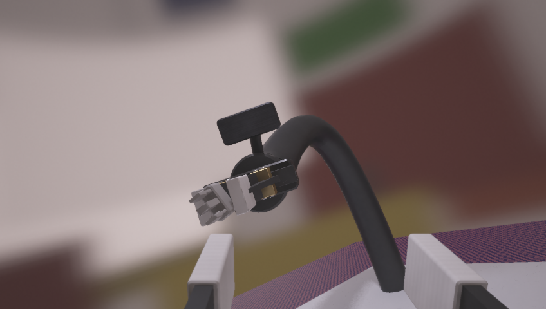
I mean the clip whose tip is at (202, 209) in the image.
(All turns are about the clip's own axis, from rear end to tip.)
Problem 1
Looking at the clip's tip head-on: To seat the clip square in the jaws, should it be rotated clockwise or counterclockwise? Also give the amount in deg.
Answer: clockwise, 20°
